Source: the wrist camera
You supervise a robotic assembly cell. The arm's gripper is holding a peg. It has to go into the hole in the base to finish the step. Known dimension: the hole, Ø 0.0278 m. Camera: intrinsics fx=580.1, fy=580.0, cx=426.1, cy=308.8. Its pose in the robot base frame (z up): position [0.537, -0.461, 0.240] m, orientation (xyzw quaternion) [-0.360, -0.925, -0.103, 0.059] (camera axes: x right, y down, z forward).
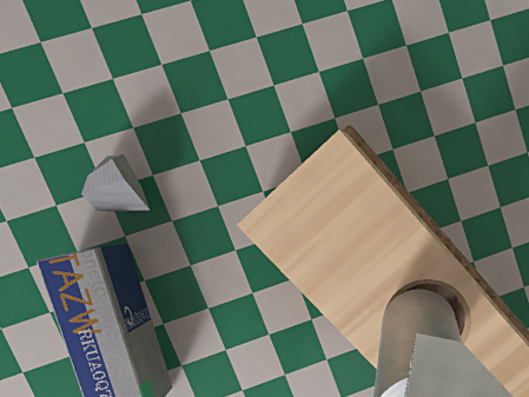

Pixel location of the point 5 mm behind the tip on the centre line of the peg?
(419, 329)
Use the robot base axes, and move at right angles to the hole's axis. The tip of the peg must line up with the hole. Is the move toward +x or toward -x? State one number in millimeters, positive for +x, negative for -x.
-2.7
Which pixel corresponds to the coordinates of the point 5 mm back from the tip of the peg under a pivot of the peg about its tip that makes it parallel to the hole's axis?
(419, 328)
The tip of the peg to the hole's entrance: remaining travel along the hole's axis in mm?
0.7 mm
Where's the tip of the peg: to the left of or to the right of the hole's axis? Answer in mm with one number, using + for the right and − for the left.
-3.1
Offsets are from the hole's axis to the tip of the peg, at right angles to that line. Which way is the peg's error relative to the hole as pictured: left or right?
Left
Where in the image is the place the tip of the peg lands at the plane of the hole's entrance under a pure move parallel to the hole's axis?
(419, 324)
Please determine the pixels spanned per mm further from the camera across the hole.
2.7
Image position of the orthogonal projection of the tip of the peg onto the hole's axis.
(427, 322)
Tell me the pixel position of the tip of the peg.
(419, 324)
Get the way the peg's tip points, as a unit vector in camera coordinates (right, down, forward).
[-0.04, -0.30, 0.95]
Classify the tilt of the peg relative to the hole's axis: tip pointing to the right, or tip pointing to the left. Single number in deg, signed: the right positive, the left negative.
2
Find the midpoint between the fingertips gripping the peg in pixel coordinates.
(424, 394)
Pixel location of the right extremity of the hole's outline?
(465, 315)
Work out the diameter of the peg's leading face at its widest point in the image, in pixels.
74
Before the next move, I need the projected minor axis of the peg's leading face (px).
69
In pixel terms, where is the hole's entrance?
(427, 322)
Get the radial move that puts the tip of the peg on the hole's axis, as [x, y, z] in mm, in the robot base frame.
[-2.7, 1.4, 0.5]
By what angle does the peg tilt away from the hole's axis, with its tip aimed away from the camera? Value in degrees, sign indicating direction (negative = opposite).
-2
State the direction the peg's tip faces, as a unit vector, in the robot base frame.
[-0.21, -0.01, -0.98]
